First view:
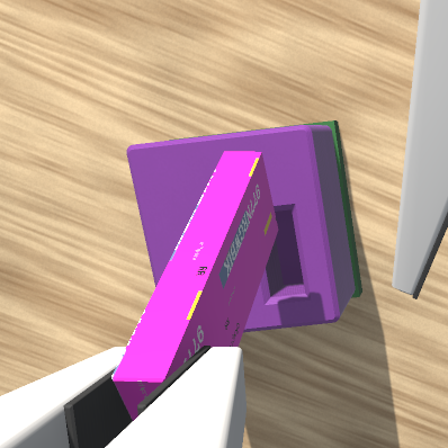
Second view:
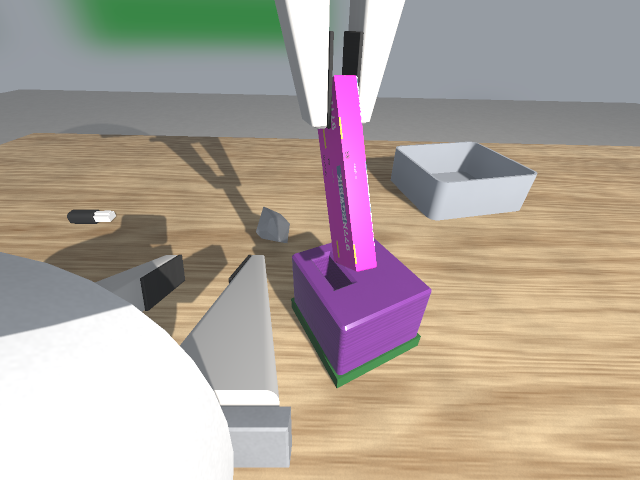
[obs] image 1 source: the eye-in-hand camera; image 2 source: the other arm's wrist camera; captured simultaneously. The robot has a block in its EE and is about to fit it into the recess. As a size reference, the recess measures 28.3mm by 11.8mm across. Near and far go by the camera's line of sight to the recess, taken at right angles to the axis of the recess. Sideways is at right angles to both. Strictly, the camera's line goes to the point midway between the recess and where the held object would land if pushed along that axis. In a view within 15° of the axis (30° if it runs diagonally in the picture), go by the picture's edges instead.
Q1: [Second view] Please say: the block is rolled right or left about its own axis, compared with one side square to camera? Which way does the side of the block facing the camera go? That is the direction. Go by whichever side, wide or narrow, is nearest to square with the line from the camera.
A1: Right

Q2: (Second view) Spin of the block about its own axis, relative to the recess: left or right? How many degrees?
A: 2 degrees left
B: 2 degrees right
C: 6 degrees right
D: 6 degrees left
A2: D

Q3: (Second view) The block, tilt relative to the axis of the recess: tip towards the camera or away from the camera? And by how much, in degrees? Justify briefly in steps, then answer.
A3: If it were straight, the block would be seen about 49° from end-on
It's seen about 76° from end-on
Its back end leans 76 - 49 = 27° away from the camera, so its tip points towards the camera
Final answer: Towards, 27 degrees

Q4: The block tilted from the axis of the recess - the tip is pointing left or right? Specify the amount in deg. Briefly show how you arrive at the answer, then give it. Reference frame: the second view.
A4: Tip at (353, 264)
50 mm back along its center line: (342, 163)
If it were straight, that would be at (364, 170)
The difference has a component of 21.6 px left
At about 2.29 px/mm, that's 21.6 / 2.29 = 9.4 mm
Its back end leans asin(9.4 / 50) = 11° that way, so its tip points right
Final answer: Right, 11 degrees

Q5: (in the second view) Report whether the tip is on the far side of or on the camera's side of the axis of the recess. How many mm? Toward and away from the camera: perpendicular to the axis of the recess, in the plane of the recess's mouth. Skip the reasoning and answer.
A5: Camera's side, 19.5 mm
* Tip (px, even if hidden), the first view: (252, 191)
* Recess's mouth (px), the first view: (279, 255)
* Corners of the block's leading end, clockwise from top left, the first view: (226, 151), (260, 152), (276, 227), (245, 226)
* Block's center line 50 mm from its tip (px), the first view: (204, 309)
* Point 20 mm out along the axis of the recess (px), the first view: (264, 266)
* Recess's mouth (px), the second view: (331, 269)
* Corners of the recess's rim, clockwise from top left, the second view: (312, 258), (329, 253), (352, 281), (334, 287)
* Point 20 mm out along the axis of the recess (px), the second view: (333, 242)
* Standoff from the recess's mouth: 21.9 mm
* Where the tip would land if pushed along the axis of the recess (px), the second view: (350, 295)
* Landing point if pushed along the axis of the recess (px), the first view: (270, 185)
